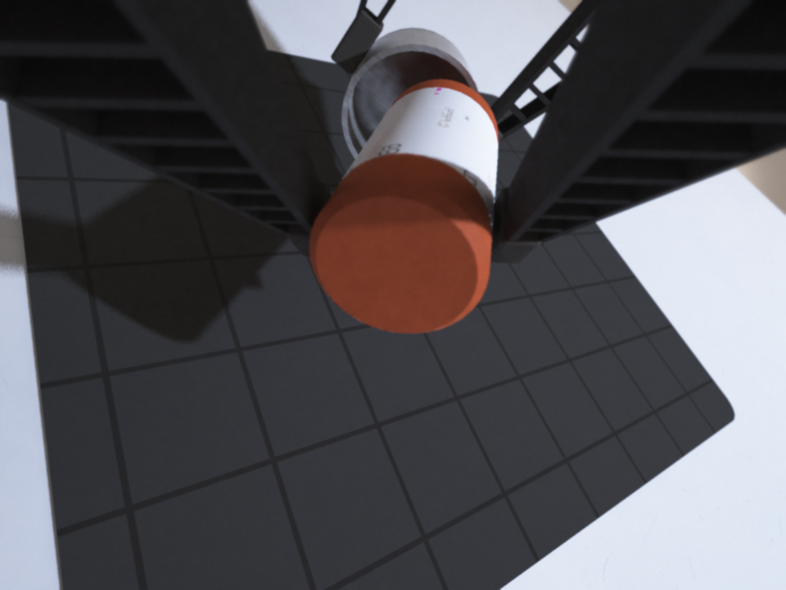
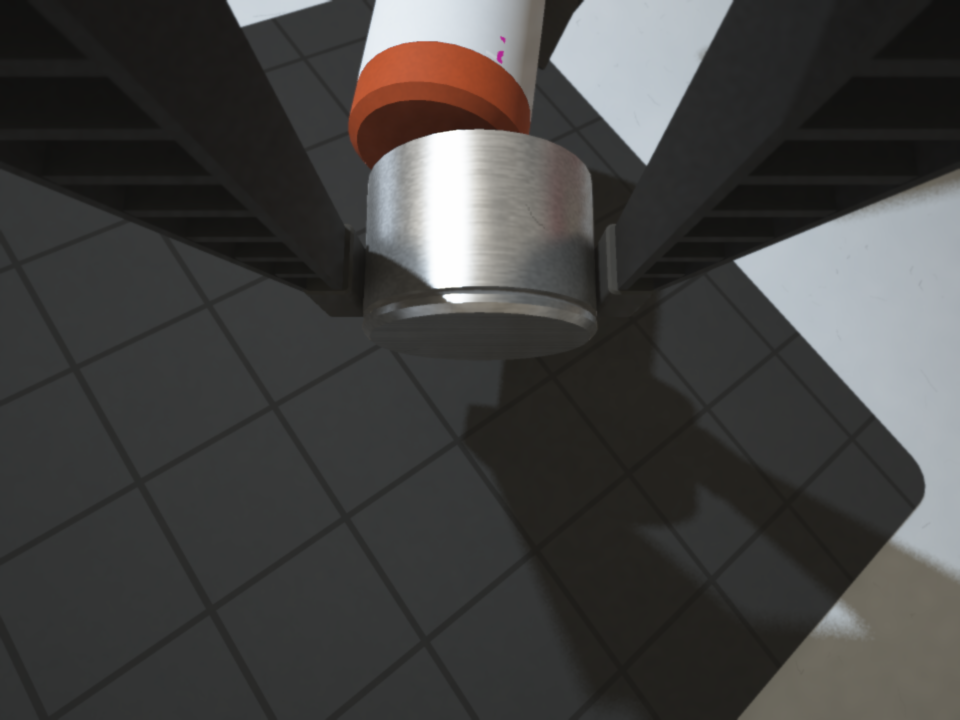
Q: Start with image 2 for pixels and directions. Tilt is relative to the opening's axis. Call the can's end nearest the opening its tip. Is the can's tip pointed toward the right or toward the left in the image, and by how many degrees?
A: Toward the left, 7°

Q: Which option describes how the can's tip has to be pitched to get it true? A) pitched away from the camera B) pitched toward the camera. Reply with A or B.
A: A

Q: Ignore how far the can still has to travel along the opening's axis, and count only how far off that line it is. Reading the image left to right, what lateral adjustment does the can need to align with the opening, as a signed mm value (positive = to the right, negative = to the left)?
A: +9 mm

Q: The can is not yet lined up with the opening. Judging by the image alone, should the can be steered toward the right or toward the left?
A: Toward the right

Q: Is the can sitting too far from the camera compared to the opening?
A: No

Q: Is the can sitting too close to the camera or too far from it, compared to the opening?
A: Too close

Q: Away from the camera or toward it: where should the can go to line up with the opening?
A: Away from it
